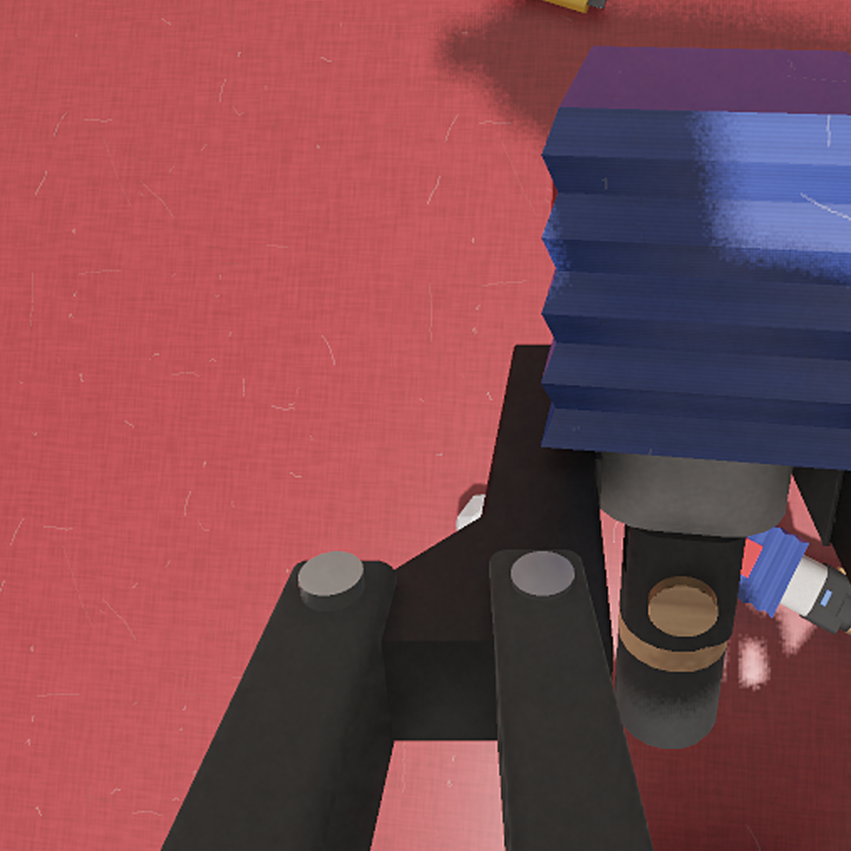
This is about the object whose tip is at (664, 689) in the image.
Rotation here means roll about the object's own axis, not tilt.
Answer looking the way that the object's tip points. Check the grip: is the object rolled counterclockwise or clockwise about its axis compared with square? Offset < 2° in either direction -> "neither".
clockwise

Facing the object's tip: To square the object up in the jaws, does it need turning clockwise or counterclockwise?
clockwise

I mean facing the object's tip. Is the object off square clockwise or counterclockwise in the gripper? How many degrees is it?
counterclockwise, 8°
